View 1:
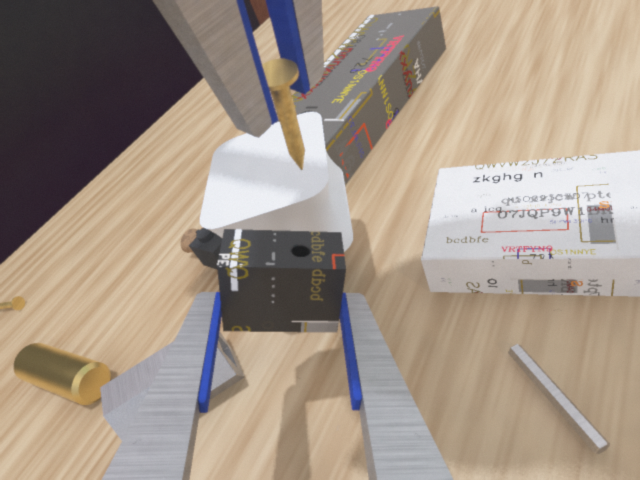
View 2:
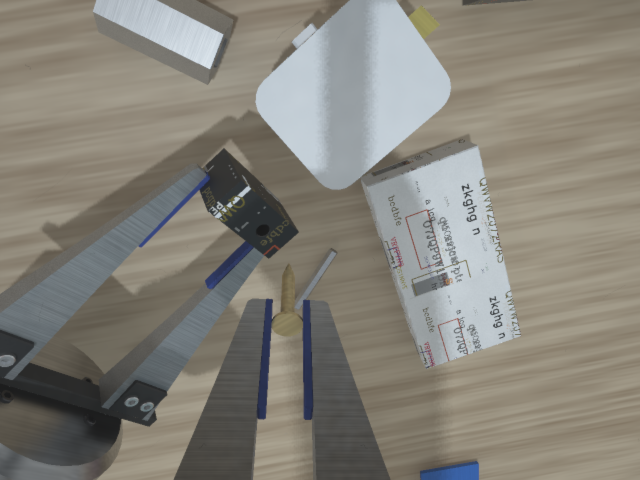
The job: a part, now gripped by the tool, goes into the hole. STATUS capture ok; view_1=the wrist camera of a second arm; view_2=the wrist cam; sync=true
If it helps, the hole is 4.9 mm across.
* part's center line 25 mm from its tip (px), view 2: (287, 319)
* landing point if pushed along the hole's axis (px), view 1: (298, 244)
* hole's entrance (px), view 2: (263, 230)
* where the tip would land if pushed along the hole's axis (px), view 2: (267, 224)
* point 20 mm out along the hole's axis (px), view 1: (304, 187)

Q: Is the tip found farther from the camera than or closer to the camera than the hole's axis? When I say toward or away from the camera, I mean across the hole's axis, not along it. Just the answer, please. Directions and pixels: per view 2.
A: closer

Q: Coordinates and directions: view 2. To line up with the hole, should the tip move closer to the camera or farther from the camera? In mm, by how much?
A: farther, 1 mm

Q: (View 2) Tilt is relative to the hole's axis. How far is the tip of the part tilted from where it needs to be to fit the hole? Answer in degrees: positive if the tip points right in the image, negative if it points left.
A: +18°

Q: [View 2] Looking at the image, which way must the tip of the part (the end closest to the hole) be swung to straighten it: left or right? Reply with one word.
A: left
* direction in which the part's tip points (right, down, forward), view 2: [-0.04, -0.58, 0.82]

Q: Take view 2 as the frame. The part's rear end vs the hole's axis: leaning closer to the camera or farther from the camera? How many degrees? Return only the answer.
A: closer, 9°
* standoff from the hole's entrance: 23 mm
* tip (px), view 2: (288, 264)
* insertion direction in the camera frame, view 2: [-0.38, -0.56, 0.74]
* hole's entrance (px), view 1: (300, 250)
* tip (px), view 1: (301, 169)

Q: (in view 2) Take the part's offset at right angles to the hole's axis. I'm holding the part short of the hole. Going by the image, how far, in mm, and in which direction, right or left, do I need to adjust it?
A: 2 mm, left
